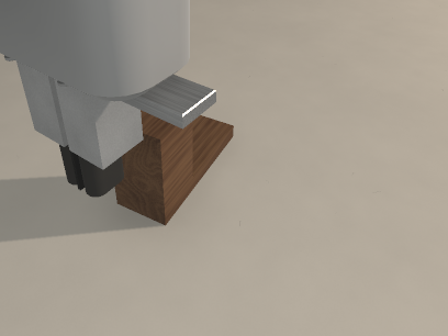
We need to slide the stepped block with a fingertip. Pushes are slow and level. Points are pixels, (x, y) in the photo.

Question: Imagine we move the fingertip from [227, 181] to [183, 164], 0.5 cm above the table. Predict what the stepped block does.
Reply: It slides, and turns counterclockwise by about 35° (seen from above).
